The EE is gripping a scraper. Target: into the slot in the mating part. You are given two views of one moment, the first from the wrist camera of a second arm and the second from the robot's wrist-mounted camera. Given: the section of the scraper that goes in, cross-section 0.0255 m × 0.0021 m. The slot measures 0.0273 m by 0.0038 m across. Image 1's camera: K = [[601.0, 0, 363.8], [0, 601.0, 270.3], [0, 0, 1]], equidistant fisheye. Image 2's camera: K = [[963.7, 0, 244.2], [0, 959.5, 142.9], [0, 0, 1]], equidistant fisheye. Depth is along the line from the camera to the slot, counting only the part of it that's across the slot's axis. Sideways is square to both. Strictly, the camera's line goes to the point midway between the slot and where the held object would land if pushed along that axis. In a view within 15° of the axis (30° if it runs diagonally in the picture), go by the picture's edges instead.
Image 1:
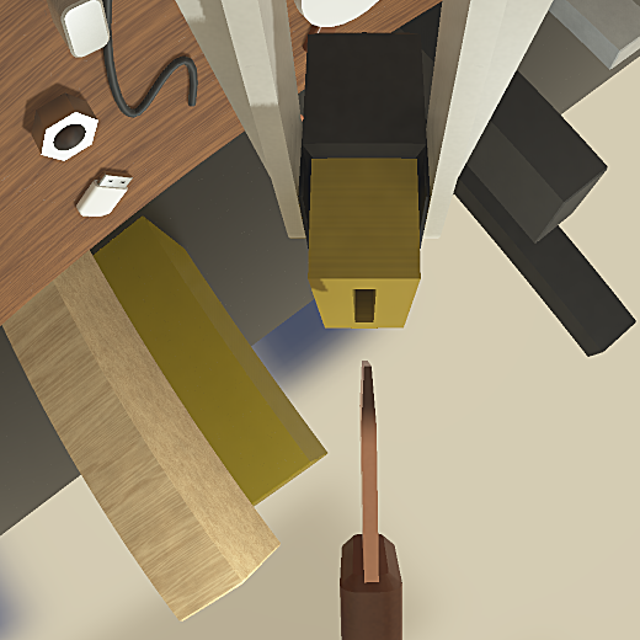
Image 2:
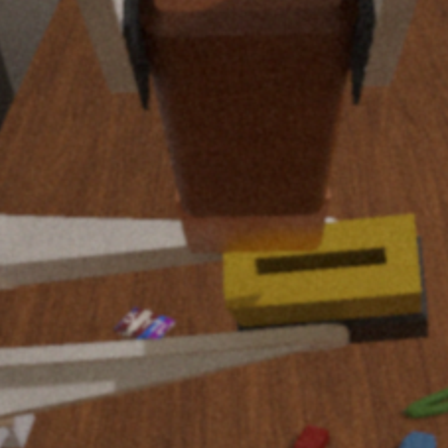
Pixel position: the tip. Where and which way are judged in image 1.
(366, 363)

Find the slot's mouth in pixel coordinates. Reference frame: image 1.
(364, 308)

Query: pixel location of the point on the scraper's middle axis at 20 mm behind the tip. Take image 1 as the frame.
(368, 487)

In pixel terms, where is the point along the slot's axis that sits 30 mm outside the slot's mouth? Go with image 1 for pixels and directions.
(364, 476)

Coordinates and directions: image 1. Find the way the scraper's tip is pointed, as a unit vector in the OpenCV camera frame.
[-0.02, -0.99, 0.12]

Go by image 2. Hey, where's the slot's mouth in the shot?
(319, 261)

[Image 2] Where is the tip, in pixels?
(254, 249)

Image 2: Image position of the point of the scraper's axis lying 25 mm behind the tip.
(253, 206)

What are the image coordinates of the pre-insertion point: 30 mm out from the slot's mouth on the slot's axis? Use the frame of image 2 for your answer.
(302, 217)

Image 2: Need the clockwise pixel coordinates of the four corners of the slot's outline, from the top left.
(254, 258), (385, 246), (387, 264), (254, 275)

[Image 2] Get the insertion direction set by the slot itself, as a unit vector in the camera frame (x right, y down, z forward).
[0.17, 0.37, 0.91]

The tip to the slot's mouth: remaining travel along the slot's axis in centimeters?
1.14 cm

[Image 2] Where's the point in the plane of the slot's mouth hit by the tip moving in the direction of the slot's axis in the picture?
(263, 264)

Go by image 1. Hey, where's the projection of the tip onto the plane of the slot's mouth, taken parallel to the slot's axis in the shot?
(366, 292)

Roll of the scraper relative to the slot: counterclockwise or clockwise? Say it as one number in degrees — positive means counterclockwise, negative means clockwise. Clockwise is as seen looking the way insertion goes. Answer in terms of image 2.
-0.9

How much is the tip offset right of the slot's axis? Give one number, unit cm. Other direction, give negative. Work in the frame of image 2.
-1.07

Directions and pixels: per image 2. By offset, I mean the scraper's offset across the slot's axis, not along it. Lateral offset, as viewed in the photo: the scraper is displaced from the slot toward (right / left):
Left

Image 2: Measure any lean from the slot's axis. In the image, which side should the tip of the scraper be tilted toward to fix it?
Right

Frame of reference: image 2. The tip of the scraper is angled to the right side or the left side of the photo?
It is angled to the left side.

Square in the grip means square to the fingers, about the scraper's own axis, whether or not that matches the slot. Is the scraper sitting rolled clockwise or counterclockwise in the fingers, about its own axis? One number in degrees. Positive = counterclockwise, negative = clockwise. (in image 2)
0.0
